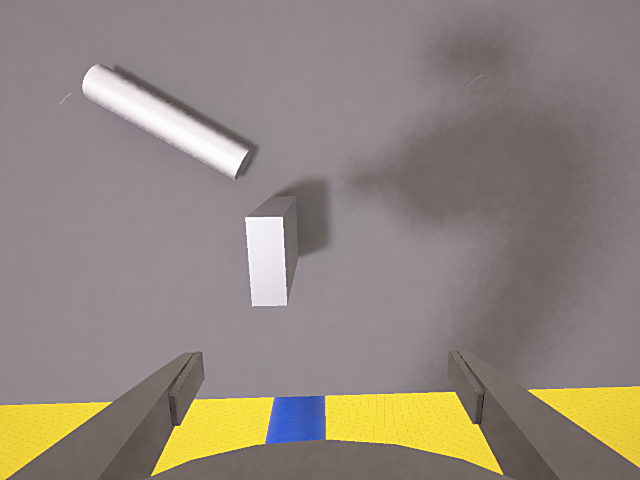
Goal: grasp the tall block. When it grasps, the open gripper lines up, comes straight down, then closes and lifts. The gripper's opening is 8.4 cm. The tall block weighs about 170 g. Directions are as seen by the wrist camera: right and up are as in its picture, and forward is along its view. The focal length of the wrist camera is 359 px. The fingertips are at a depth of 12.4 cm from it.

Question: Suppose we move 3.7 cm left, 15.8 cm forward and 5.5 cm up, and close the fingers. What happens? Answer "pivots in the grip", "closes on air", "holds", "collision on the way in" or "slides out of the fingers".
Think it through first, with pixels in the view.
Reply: Open fingertips: (222, 224) and (328, 223)
Their height above the table: 7.6 cm
Way in: clear.
The fingers overlap it by 4.2 cm from their tips.
Width at the pads: 2.4 cm
Once gripped, the pads press on it head-on.
Weight: about 170 g
Center of mass: (277, 242), 1.9 cm horizontally from the middle of where it's gripped
The pads can hold that.
Answer: holds

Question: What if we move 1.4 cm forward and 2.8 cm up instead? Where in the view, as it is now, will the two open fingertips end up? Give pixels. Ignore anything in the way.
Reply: (215, 279) and (434, 277)

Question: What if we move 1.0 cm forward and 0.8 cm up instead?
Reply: (212, 334) and (438, 332)
